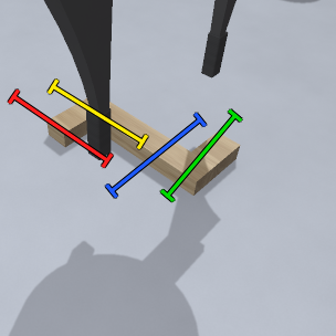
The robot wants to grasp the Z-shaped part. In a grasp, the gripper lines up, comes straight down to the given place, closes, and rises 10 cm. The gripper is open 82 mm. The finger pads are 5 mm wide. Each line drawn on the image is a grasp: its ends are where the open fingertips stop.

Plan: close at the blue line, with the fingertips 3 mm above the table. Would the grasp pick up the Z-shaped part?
Yes
